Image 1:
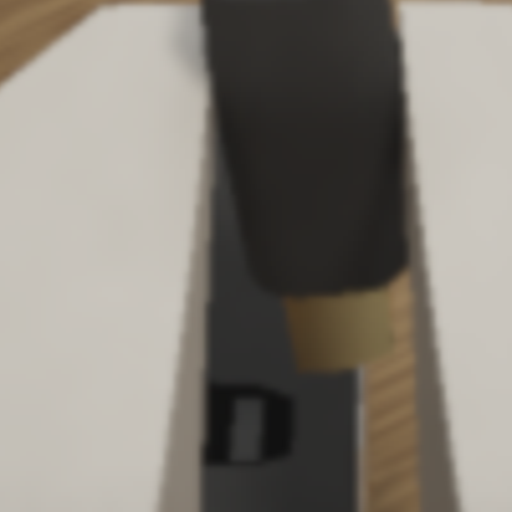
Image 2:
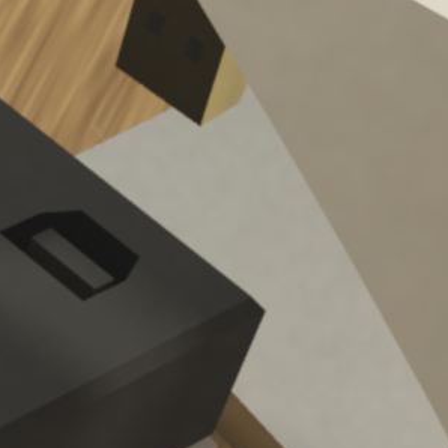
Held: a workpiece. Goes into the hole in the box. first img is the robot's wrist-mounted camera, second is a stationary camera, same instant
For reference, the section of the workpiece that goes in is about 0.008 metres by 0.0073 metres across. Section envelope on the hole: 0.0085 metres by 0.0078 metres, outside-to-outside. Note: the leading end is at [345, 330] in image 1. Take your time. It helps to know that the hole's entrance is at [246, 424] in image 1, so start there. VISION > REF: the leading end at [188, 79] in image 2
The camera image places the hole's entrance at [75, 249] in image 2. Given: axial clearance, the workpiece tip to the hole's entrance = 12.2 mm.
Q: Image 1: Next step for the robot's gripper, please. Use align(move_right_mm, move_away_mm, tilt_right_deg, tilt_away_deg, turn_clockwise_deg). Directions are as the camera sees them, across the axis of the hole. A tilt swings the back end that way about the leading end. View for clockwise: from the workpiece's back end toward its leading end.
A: align(-8.0, -0.3, 6, -1, 2)
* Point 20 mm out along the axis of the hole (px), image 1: [238, 269]
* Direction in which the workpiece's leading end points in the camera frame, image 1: [0.12, 0.82, 0.56]
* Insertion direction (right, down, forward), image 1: [0.01, 0.82, 0.57]
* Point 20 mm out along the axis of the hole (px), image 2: [159, 25]
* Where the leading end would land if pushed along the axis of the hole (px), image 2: [138, 210]
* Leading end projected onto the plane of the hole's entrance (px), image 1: [343, 420]
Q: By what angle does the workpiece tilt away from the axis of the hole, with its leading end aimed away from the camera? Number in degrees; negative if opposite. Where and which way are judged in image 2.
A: 5
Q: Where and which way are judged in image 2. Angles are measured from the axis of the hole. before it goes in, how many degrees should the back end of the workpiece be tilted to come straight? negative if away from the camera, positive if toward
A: -5°
